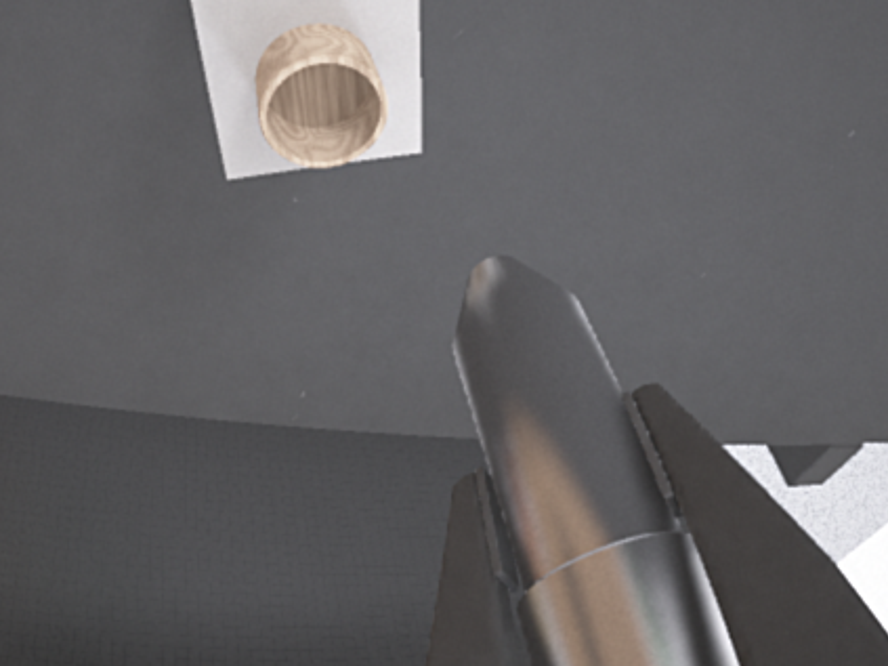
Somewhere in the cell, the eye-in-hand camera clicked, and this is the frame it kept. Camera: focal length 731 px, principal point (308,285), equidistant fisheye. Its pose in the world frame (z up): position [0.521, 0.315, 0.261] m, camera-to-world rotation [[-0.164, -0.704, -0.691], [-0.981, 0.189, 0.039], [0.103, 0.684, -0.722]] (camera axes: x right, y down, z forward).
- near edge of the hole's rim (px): (305,66)
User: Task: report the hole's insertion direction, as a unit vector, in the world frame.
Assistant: [0.00, 0.00, -1.00]
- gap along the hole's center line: 60.9 mm
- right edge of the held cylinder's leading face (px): (523,268)
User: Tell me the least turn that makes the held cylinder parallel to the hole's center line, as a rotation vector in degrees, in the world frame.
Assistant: [0, 0, 0]
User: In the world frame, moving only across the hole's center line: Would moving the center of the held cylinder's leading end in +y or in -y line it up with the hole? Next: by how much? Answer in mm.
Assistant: 21.9 mm +y
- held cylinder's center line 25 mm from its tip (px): (542,393)
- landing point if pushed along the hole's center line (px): (417,100)
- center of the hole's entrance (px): (324,114)
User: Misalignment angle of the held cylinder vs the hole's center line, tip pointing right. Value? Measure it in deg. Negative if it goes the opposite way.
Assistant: 0
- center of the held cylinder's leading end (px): (495,277)
